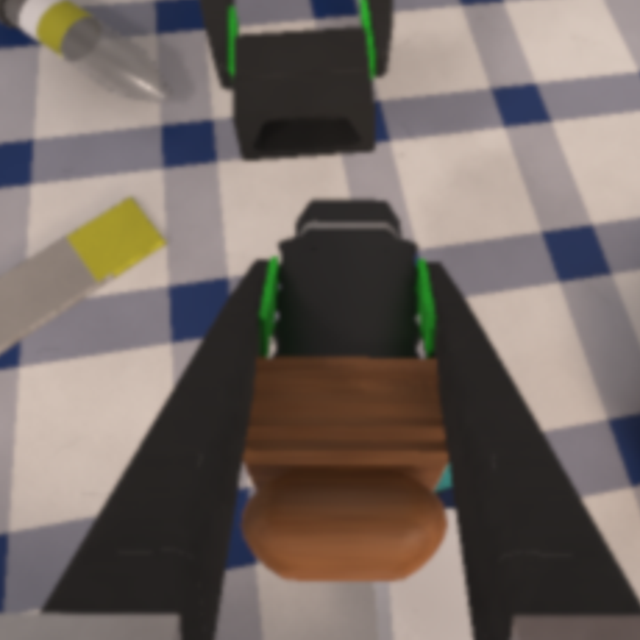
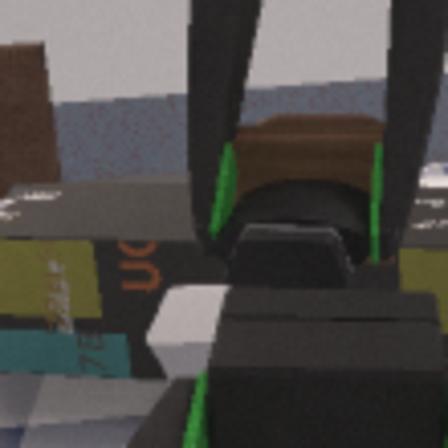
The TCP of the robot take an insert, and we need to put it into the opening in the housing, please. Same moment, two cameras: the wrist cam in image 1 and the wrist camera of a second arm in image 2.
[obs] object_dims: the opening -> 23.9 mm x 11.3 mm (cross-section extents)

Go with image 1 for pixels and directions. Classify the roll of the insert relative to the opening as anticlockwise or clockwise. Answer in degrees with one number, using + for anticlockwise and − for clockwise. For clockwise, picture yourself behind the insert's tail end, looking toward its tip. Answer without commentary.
-2

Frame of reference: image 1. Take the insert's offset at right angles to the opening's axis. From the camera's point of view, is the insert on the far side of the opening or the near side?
The near side

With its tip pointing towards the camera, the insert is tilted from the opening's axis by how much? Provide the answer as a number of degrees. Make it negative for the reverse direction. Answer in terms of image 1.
+3

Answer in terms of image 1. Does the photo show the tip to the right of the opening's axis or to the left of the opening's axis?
right

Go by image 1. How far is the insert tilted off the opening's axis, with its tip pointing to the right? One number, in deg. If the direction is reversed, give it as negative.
+5

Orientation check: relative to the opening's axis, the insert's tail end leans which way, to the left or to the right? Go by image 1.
left

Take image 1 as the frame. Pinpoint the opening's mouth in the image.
(306, 133)

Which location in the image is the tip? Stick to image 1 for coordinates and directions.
(348, 209)

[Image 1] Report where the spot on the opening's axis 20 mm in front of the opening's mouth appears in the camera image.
(310, 211)

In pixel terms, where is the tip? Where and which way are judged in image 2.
(284, 264)

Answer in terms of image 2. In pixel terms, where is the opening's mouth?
(329, 345)

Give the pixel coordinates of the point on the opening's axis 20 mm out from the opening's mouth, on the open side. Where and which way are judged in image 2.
(331, 287)

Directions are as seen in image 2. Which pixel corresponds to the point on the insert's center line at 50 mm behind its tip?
(318, 179)

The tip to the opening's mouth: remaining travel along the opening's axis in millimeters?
22.2 mm

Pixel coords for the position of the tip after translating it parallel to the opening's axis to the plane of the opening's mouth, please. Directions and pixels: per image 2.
(275, 326)

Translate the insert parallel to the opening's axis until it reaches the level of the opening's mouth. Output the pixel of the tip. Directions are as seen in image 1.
(341, 122)

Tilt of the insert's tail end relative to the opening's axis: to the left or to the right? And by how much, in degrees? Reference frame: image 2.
right, 5 degrees

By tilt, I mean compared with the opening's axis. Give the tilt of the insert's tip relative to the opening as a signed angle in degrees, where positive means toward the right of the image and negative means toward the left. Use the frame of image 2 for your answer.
-5°

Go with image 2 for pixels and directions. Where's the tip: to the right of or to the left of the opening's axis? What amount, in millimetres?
left, 8.0 mm
